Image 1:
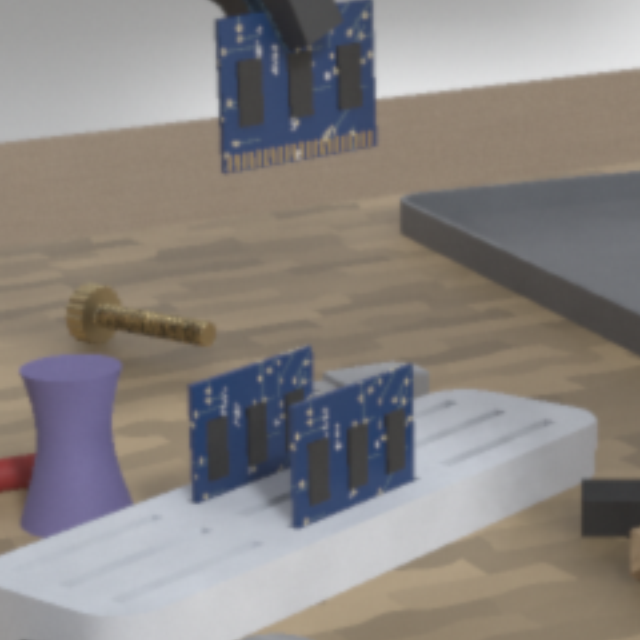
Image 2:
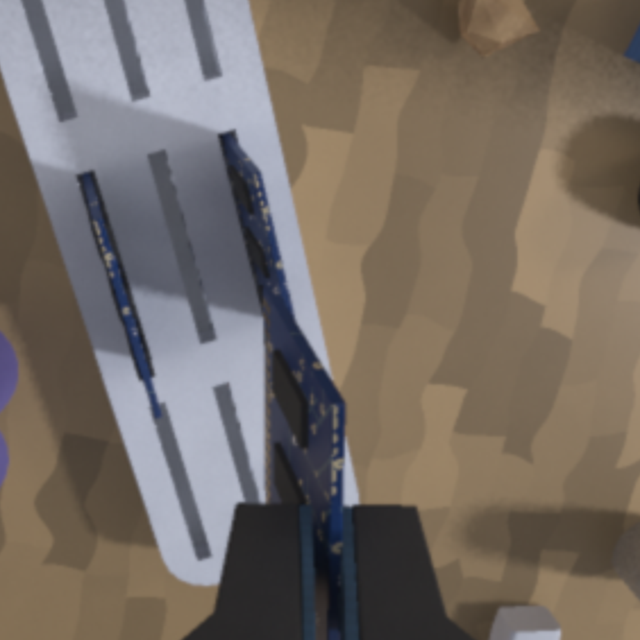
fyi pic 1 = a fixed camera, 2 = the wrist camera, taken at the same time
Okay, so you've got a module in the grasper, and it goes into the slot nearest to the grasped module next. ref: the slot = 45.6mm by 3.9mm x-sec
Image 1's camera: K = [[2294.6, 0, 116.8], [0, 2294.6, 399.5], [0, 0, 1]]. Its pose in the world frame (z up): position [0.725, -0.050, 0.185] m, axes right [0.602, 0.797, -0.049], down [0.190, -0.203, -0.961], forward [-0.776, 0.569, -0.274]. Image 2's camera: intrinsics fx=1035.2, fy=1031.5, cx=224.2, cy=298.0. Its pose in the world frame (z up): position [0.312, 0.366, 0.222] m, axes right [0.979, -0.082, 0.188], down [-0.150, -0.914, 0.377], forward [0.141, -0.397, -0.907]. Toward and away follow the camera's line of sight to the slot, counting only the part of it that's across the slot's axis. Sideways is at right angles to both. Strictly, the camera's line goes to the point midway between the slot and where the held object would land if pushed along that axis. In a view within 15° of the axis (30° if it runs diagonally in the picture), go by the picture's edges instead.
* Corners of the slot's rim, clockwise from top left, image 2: (146, 154), (165, 149), (217, 339), (200, 344)
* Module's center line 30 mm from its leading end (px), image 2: (325, 546)
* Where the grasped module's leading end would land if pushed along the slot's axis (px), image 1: (310, 489)
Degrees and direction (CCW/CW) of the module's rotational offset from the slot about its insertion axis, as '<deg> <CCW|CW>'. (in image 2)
12.3 CW
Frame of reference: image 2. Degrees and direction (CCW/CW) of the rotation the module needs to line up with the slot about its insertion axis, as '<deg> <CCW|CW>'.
12.3 CCW
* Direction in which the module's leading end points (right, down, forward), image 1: [0.06, 0.96, 0.28]
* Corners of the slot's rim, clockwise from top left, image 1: (234, 513), (358, 464), (370, 466), (246, 516)
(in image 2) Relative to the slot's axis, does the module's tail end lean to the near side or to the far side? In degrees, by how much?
Far side, 0.4 degrees
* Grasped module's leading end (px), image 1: (300, 159)
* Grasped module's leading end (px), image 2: (269, 422)
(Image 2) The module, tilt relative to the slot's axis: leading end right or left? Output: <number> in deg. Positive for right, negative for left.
0.4
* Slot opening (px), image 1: (304, 489)
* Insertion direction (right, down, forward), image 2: [-0.19, -0.38, 0.91]
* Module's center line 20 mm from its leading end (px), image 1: (297, 71)
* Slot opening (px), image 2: (183, 251)
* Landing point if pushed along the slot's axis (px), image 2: (186, 245)
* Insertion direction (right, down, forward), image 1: [0.05, 0.96, 0.27]
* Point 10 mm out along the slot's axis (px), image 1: (303, 449)
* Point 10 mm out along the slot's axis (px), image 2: (190, 267)
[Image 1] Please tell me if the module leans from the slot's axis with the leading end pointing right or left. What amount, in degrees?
Right, 0.6 degrees
